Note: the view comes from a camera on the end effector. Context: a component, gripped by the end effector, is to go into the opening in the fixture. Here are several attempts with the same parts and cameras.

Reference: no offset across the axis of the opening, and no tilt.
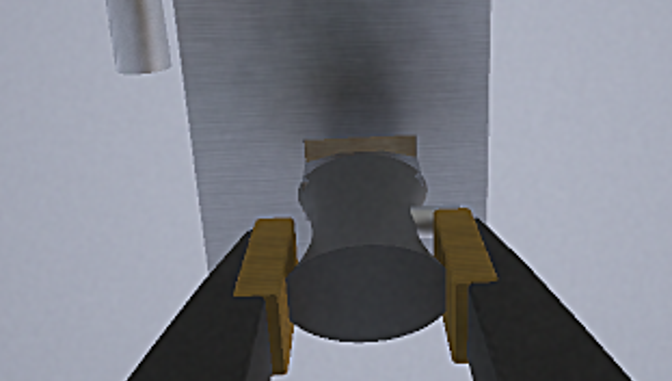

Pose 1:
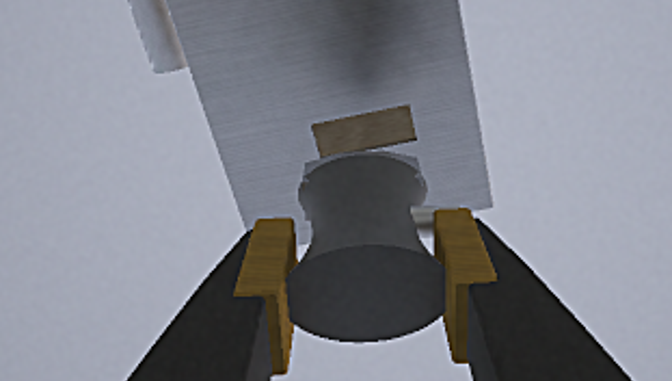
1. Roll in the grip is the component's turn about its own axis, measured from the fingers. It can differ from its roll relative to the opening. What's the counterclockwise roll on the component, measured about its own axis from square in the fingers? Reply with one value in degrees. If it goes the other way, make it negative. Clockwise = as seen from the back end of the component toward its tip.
0

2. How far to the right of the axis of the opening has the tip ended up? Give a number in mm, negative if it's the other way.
0

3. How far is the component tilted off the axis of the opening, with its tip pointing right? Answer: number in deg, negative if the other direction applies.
-2

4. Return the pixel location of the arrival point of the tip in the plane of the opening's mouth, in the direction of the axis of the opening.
(362, 125)

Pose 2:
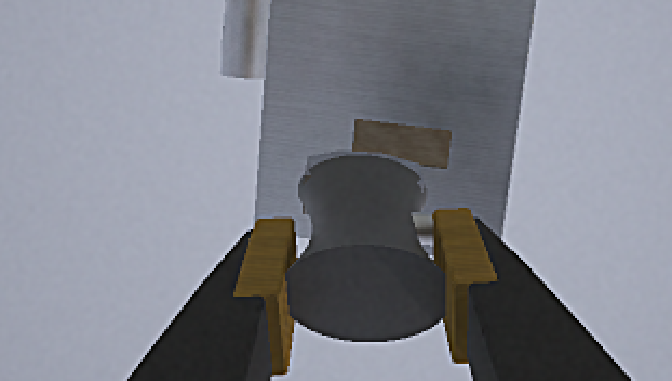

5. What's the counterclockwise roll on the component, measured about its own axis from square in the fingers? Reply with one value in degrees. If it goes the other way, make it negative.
-7

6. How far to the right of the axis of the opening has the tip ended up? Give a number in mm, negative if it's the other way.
-7

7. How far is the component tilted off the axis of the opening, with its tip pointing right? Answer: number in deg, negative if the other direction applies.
-10

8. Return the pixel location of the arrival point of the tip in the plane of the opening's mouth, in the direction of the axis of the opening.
(375, 141)

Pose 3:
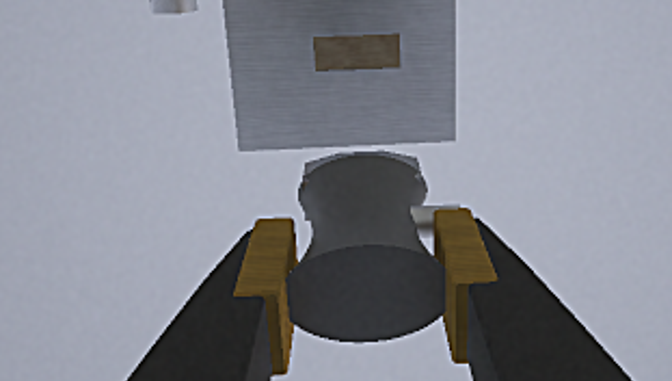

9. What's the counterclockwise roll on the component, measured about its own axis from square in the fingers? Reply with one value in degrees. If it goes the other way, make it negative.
0

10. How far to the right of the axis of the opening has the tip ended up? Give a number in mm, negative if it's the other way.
0

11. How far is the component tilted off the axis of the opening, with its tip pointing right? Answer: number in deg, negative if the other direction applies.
0

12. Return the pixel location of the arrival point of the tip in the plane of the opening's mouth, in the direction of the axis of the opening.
(358, 97)

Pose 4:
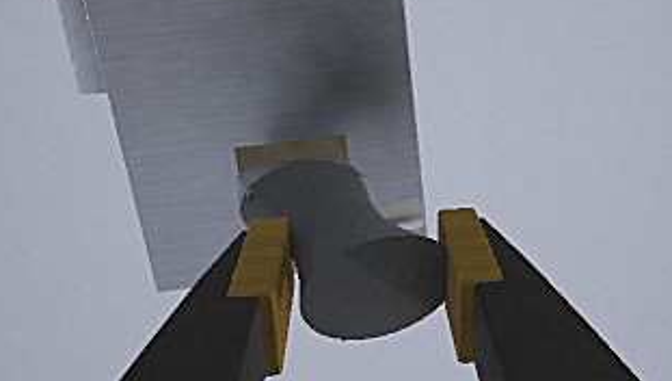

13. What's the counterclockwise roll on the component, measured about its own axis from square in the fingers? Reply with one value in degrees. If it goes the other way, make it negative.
-2

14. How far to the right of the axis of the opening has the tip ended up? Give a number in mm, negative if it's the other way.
-3

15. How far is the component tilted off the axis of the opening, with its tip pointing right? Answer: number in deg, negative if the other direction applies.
-20

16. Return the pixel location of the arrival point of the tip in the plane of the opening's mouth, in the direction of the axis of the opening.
(281, 161)

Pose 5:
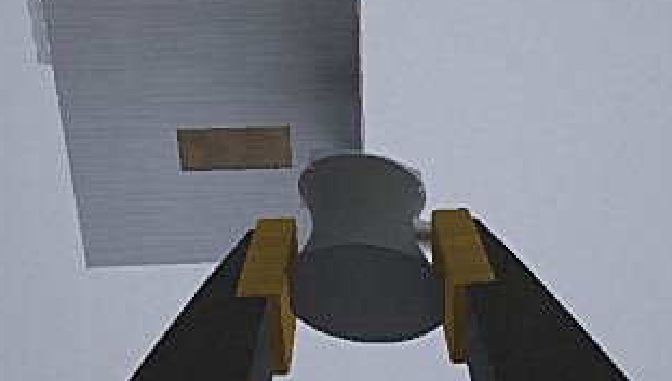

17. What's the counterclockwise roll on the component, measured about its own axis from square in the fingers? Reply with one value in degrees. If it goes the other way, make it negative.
-14

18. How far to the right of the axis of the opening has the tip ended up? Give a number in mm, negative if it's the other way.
30

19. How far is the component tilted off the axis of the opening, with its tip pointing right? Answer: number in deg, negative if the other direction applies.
0

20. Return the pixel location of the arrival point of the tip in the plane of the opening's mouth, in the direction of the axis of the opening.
(361, 152)

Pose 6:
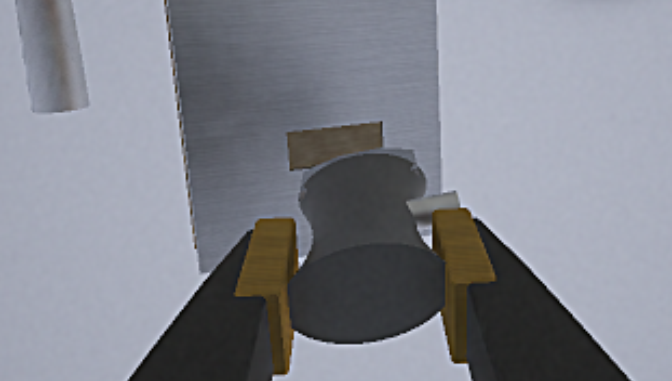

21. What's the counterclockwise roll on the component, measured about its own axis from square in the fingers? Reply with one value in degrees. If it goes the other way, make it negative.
9

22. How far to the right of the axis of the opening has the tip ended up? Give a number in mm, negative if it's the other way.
0

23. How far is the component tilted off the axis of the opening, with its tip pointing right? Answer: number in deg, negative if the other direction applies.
15

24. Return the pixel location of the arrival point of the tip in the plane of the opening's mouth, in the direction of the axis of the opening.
(336, 137)
